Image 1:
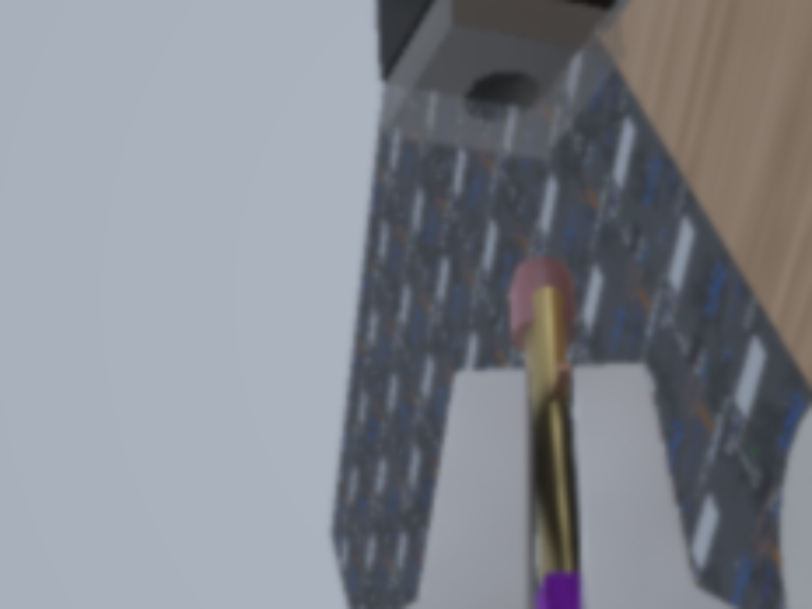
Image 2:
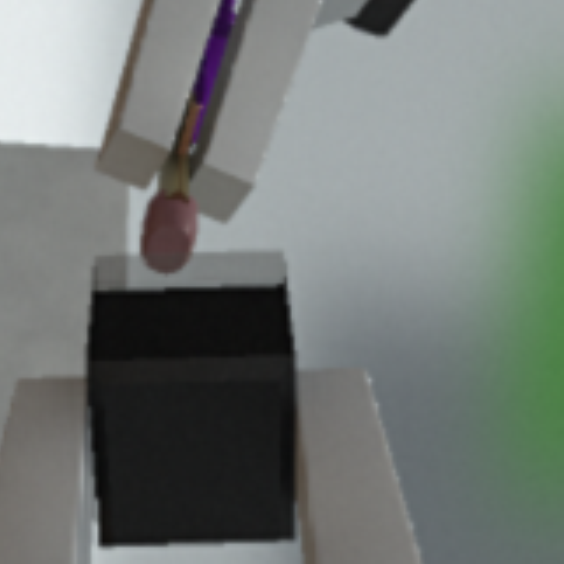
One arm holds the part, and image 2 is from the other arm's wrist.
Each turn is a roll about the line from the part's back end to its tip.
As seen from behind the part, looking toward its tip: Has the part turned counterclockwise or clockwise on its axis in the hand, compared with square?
clockwise

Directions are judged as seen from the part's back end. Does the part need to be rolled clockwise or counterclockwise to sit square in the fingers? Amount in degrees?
counterclockwise, 8.5 degrees
